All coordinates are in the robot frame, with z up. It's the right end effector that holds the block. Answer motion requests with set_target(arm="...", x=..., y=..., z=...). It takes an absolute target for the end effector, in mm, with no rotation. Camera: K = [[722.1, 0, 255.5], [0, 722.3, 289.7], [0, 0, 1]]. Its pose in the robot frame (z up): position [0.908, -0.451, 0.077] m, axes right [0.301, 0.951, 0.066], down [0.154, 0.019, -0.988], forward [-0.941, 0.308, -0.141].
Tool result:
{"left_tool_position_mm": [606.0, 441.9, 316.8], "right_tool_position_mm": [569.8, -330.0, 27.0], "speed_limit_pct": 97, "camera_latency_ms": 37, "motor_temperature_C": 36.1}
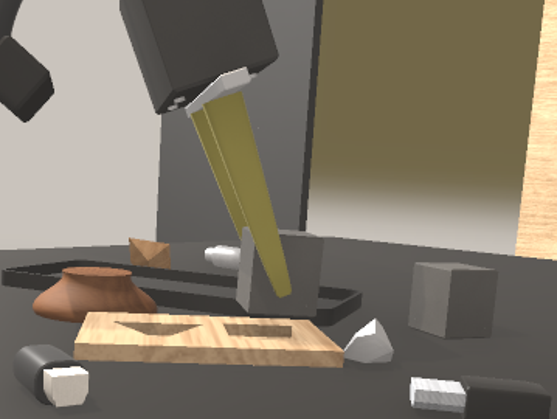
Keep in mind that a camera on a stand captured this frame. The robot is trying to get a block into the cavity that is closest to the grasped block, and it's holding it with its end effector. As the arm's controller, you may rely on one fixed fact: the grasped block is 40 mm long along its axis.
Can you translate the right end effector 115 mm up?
set_target(arm="right", x=569.8, y=-330.0, z=142.0)
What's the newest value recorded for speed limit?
97%
